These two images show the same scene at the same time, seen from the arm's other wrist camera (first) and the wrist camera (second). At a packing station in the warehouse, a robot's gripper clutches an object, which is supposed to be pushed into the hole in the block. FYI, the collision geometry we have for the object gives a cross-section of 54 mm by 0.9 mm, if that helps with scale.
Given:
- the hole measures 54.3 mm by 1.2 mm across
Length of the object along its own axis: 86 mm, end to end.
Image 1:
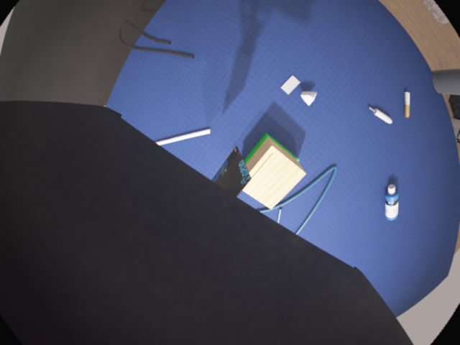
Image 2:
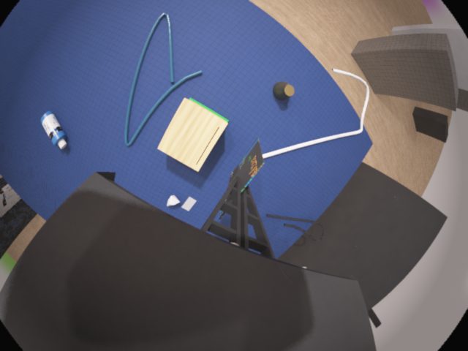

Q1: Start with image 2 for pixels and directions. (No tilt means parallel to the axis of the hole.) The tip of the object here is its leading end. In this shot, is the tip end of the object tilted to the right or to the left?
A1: It's tilted to the right.
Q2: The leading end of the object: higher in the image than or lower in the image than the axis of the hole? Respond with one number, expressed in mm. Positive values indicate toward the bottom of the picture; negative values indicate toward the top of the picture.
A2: 9.4
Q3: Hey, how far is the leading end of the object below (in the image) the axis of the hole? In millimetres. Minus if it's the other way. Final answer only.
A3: 9.4
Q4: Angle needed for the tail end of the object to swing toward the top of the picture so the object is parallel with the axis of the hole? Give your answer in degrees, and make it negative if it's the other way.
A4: 2.0
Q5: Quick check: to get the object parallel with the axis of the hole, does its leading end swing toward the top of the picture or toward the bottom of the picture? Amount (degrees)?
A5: down, 2.0°
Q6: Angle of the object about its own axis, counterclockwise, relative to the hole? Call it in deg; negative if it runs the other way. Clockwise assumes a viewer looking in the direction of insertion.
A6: 0.0
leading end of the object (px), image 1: (223, 164)
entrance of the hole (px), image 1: (258, 169)
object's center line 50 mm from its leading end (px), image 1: (224, 184)
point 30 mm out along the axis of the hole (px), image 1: (259, 180)
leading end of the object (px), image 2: (244, 156)
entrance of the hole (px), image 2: (207, 146)
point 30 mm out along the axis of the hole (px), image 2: (205, 152)
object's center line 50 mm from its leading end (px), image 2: (242, 173)
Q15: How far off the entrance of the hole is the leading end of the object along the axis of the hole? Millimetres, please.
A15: Can't tell exactly from this far: about 9 to 30 mm. A closer look would help.
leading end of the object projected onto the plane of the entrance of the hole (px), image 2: (242, 153)
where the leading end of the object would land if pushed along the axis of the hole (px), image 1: (224, 159)
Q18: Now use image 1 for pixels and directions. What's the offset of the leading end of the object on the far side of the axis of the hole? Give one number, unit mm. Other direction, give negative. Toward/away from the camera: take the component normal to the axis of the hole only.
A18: -6.8
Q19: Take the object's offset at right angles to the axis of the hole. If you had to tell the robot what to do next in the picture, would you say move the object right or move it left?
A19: I'd say move it right.
